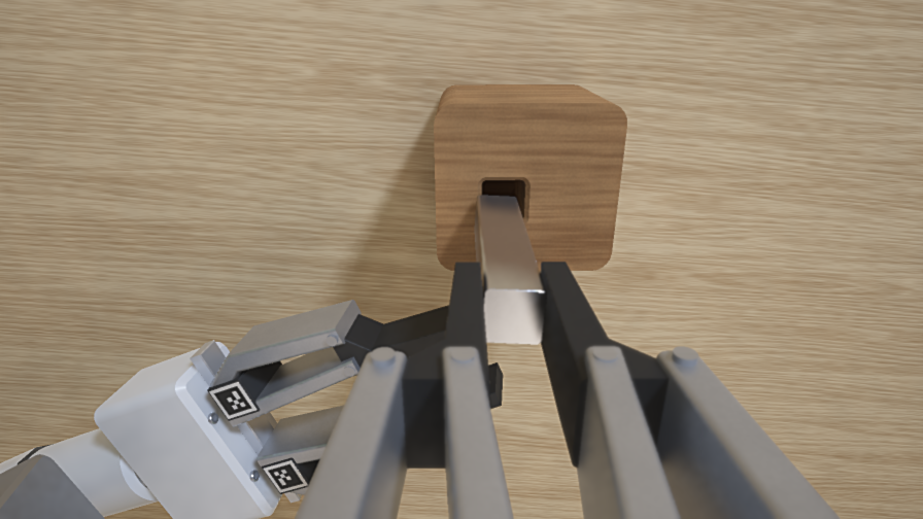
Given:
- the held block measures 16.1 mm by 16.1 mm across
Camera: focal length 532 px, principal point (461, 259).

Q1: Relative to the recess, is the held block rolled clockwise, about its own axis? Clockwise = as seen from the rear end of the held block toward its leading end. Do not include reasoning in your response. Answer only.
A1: yes
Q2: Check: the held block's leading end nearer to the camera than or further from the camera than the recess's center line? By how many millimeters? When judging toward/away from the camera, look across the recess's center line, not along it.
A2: further, 3.6 mm
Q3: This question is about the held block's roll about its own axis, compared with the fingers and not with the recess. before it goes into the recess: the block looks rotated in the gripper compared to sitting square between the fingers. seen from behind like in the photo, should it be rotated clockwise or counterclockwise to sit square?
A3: counterclockwise
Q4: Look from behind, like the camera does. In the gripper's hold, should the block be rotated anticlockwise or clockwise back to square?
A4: It should be rotated anticlockwise by 3 degrees.
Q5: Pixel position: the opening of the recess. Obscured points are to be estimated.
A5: (503, 202)
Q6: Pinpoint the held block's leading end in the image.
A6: (495, 214)
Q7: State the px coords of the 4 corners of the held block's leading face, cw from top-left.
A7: (476, 194), (517, 196), (513, 234), (474, 232)
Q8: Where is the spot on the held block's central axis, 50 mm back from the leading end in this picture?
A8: (504, 266)
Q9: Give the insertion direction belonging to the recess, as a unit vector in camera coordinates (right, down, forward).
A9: [0.00, -0.40, 0.91]
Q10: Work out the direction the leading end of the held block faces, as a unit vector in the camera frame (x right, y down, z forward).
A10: [0.00, -0.40, 0.91]
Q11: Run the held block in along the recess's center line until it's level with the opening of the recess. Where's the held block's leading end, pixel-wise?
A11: (494, 213)
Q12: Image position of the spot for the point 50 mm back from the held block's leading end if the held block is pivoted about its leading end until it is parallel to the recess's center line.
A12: (504, 266)
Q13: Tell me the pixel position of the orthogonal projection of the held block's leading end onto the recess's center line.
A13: (503, 204)
